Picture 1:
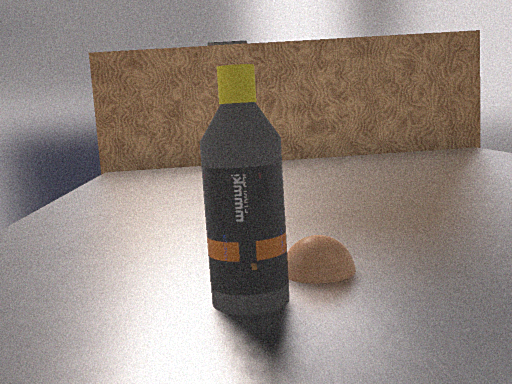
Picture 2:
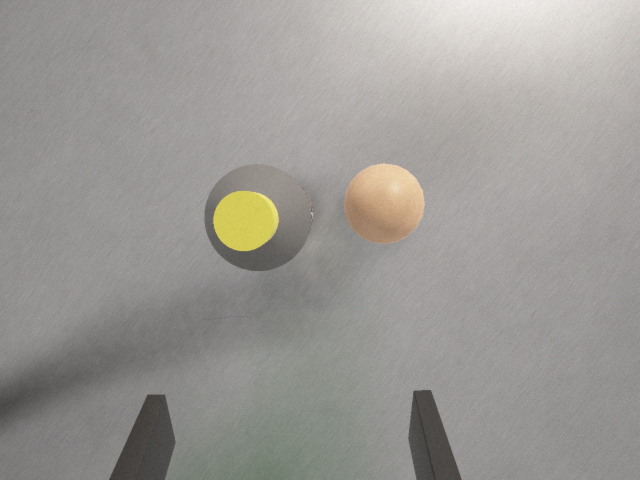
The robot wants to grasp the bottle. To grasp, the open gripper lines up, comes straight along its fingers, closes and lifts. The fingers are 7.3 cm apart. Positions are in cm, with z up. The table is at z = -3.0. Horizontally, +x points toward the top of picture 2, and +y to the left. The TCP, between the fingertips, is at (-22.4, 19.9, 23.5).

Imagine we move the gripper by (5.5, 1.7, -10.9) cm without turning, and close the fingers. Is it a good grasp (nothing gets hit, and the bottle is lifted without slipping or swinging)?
Yes.

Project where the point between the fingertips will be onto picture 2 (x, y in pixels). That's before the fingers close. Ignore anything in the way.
(268, 223)

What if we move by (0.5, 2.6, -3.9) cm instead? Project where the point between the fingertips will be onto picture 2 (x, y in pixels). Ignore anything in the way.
(226, 361)

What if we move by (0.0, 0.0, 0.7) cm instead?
(289, 428)
